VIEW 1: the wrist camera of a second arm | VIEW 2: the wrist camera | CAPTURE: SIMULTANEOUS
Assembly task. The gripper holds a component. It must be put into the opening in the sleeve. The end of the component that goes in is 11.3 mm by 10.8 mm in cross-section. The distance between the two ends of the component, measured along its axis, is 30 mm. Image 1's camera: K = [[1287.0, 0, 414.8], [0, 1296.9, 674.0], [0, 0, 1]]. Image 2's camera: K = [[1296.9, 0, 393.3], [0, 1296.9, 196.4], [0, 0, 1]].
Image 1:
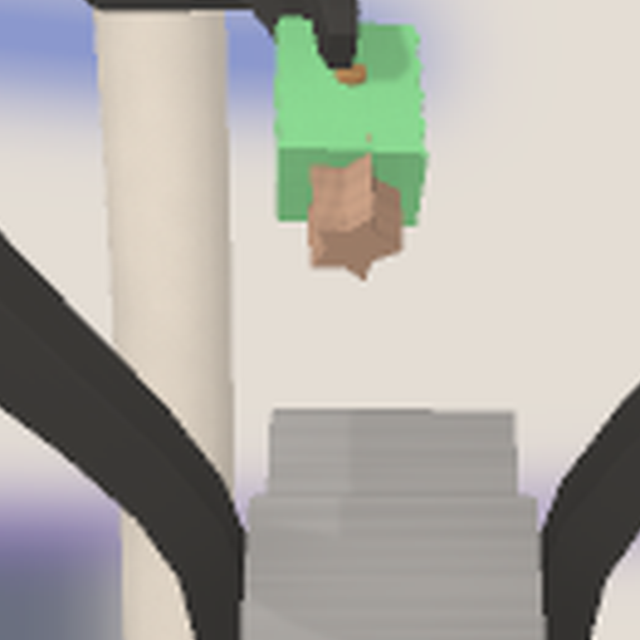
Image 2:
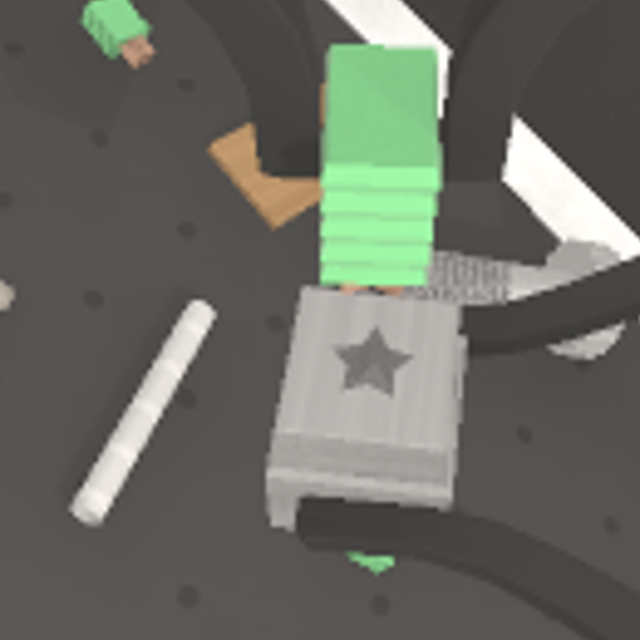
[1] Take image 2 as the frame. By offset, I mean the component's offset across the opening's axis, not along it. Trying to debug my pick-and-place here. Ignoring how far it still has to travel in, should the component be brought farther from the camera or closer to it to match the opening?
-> Farther
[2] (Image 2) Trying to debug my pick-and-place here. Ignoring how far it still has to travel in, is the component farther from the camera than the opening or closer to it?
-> Closer
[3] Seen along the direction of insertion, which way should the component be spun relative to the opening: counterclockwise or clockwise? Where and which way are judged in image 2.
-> It should be spun clockwise.
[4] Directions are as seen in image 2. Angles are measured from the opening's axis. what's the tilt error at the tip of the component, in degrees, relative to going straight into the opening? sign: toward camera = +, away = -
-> -2.9°
